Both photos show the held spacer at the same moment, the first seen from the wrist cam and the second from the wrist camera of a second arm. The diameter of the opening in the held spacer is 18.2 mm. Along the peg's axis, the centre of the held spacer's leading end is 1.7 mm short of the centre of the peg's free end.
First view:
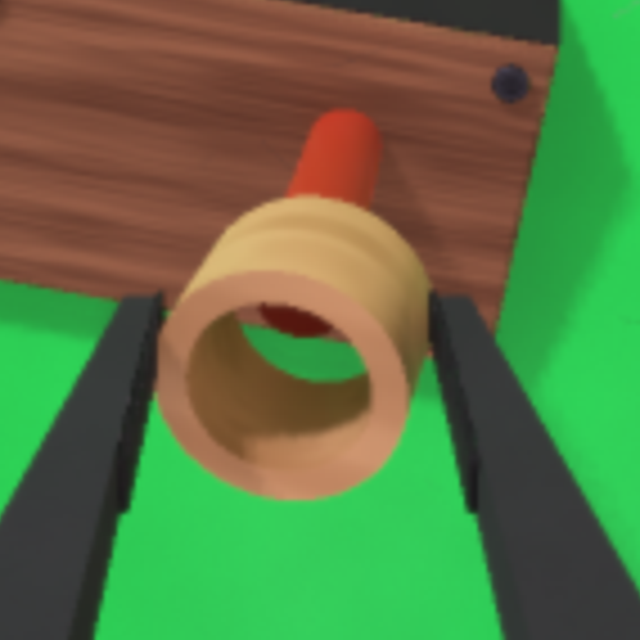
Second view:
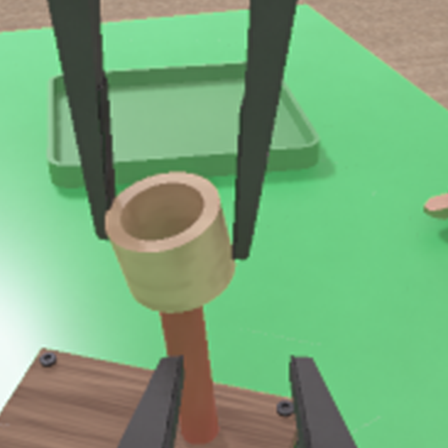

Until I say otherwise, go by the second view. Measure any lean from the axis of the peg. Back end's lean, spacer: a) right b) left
b
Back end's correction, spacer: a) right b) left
a
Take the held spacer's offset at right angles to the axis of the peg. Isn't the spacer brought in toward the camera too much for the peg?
Yes
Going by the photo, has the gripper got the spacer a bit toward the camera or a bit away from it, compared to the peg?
A bit toward the camera, 1.2 mm.
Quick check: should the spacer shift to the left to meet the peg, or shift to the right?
It should shift to the left.
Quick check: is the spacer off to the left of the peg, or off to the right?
It's off to the right.
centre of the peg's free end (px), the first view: (302, 292)
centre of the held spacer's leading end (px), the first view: (317, 305)
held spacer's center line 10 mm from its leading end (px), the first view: (297, 348)
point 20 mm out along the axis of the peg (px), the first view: (280, 370)
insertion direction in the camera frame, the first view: [0.11, -0.38, 0.92]
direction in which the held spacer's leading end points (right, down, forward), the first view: [0.22, -0.44, 0.87]
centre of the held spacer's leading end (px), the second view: (182, 273)
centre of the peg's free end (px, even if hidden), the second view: (176, 276)
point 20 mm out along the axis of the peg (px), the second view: (164, 205)
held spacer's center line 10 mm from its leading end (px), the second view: (171, 240)
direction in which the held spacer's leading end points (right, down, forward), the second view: [0.18, 0.62, 0.76]
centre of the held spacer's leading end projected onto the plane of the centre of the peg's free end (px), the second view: (182, 278)
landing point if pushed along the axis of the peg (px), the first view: (318, 299)
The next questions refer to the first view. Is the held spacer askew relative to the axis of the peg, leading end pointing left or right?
right
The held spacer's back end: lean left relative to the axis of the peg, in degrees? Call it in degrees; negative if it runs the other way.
5
